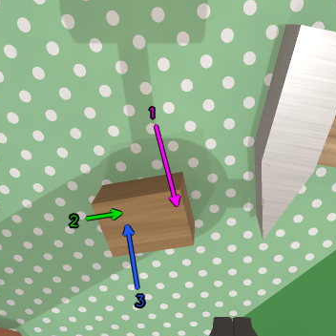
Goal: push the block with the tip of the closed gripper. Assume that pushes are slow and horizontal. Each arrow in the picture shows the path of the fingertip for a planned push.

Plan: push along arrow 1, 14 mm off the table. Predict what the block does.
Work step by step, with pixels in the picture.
The push goes from [156, 126] to [176, 204].
In the picture, it goes mostly down.
The center of mass is at [147, 214].
The push's line passes right of the center of mass.
Pushing down, right of the center of mass, turns it clockwise.
Answer: It slides, and turns clockwise by about 30° (seen from above).
